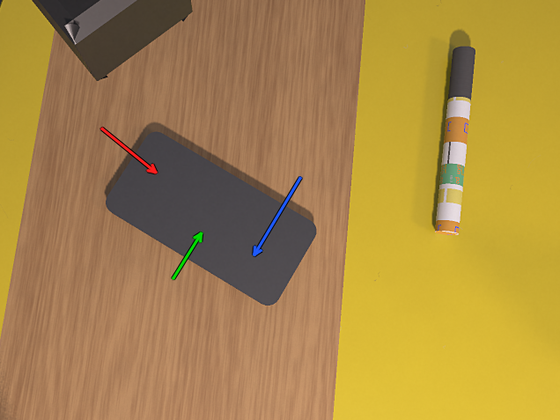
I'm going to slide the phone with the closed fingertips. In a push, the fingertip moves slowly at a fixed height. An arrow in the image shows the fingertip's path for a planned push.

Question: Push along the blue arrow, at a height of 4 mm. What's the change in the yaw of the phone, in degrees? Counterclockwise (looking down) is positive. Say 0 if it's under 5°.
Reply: -32
